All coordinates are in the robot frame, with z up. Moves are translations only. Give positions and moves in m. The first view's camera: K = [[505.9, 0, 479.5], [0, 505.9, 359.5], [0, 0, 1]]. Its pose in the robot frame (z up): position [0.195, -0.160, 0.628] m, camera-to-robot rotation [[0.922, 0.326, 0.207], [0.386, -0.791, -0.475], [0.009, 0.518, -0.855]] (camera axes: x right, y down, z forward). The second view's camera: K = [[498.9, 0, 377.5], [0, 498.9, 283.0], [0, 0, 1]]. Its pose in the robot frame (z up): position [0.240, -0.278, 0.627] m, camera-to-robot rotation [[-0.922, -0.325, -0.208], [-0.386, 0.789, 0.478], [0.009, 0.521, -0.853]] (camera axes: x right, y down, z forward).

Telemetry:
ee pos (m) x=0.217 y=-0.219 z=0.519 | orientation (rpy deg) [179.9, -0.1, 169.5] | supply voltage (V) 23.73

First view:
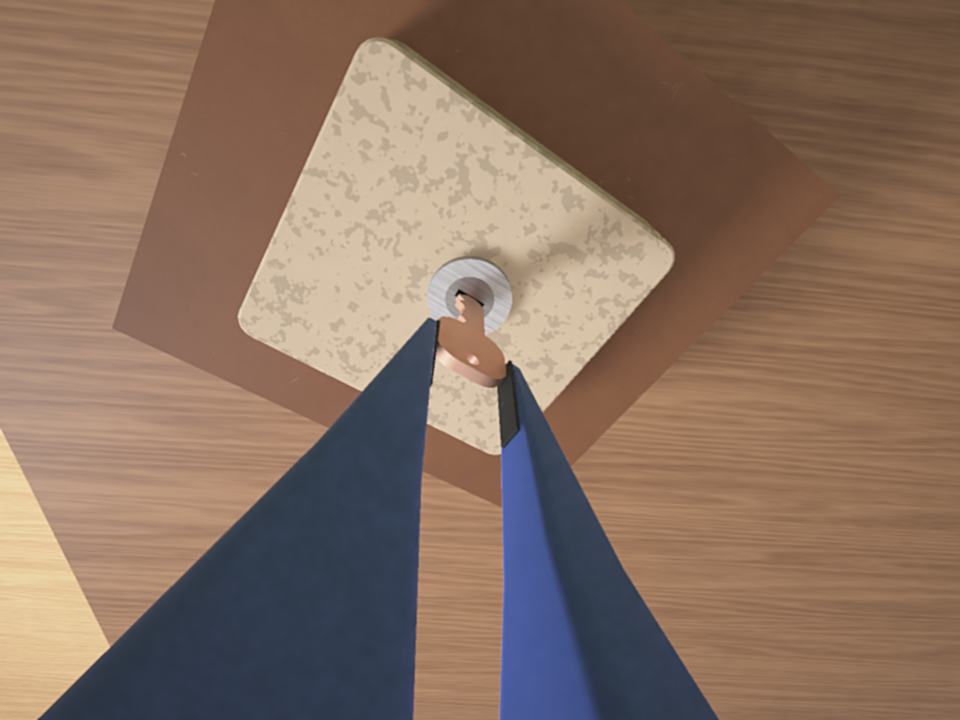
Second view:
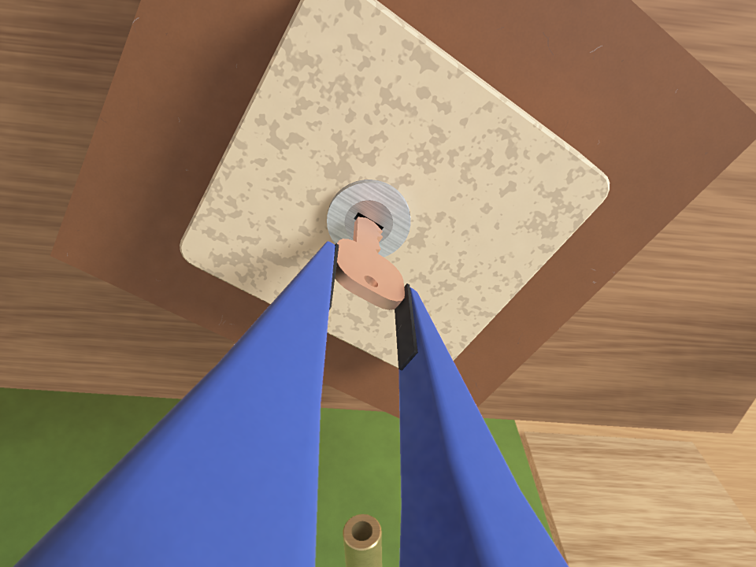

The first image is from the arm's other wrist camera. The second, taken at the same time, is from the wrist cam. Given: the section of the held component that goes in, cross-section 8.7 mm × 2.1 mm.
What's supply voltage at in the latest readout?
23.73 V

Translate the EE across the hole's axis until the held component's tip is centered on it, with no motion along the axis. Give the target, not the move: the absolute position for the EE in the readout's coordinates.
x=0.217 y=-0.219 z=0.519
